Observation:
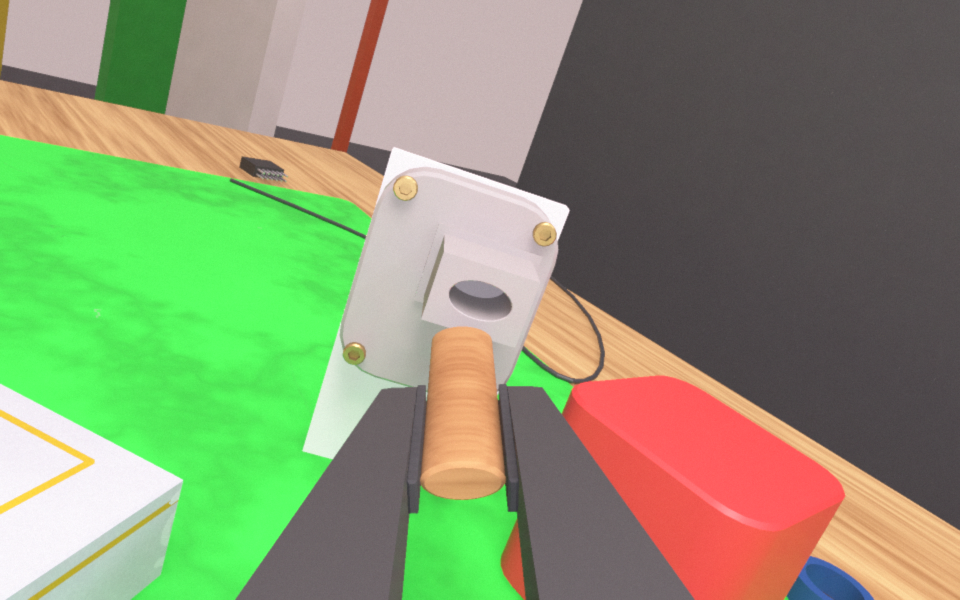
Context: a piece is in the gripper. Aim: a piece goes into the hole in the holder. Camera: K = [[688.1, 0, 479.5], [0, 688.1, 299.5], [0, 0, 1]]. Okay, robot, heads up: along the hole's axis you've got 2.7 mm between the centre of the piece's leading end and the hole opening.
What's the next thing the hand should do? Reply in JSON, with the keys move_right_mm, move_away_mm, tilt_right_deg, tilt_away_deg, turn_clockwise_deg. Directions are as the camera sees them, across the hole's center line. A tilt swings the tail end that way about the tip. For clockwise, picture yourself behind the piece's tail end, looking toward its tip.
{"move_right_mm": 4.7, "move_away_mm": -7.9, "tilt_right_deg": 1, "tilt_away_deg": -4, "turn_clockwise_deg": 19}
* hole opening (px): [480, 301]
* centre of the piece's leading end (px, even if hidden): [461, 340]
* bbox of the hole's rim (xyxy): [448, 281, 511, 320]
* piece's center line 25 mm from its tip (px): [462, 399]
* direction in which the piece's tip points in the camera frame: [-0.03, -0.39, 0.92]
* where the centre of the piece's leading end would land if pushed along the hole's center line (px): [461, 335]
